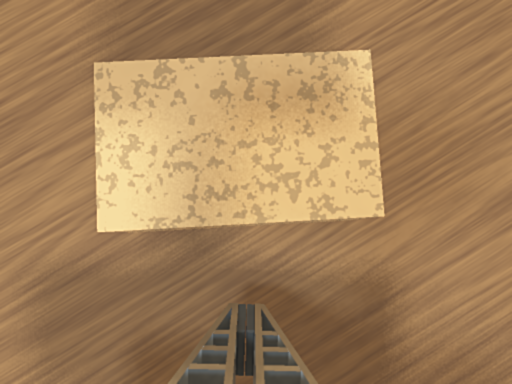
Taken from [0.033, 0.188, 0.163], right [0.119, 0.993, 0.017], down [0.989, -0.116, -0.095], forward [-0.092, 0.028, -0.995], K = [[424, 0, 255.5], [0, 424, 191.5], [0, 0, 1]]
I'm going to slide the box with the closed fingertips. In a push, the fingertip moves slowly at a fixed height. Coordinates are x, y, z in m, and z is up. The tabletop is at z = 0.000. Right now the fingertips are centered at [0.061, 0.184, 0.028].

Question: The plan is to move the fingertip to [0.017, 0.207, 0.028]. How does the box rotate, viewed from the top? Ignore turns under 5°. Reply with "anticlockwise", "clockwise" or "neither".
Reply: anticlockwise

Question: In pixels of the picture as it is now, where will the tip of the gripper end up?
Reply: [302, 175]

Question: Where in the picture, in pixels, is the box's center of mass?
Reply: [239, 152]
